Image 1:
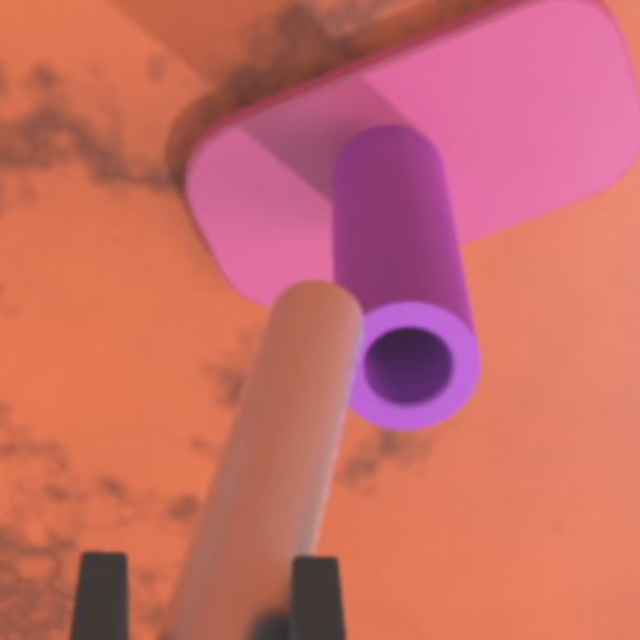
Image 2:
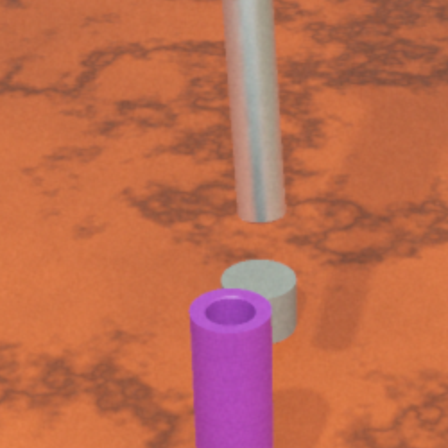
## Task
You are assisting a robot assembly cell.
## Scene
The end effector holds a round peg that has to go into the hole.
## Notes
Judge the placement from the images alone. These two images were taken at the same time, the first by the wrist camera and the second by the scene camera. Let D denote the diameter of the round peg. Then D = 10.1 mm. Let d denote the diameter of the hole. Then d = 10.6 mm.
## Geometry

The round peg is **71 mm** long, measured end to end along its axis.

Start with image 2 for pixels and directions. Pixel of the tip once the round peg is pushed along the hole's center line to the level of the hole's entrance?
(262, 270)
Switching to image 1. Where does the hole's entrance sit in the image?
(407, 367)
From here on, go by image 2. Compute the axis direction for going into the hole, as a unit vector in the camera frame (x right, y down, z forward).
[0.00, 0.80, 0.60]
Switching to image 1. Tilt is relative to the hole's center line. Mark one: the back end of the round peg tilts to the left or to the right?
left
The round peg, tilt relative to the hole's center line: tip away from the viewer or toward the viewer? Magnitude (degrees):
Away, 1°
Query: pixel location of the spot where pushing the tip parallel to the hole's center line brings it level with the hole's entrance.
(317, 265)
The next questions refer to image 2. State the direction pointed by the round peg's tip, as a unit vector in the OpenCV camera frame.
[0.06, 0.87, 0.50]
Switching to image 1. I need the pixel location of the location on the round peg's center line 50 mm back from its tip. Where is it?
(235, 607)
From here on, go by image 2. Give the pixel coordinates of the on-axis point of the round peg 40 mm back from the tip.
(249, 30)
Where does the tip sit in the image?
(262, 216)
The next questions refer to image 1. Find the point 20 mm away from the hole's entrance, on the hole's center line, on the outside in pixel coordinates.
(416, 458)
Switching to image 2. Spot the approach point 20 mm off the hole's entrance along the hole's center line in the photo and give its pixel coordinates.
(228, 226)
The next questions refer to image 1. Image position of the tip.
(317, 320)
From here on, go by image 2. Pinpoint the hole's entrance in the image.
(230, 310)
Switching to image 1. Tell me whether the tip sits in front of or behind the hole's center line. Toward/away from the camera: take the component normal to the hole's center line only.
In front
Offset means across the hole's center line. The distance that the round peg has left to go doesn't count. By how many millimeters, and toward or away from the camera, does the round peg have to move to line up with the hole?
13.9 mm away from the camera.
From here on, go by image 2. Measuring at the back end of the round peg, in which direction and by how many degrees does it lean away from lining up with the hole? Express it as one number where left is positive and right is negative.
+3°
